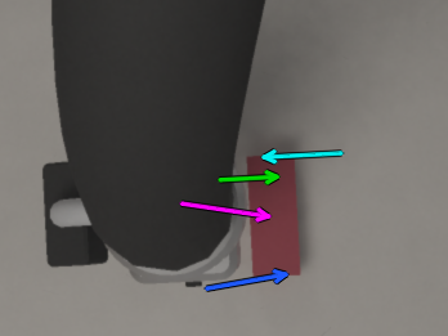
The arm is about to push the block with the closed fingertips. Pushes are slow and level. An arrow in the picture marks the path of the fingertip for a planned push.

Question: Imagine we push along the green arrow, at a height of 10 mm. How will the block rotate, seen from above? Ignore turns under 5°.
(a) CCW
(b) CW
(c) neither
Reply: b
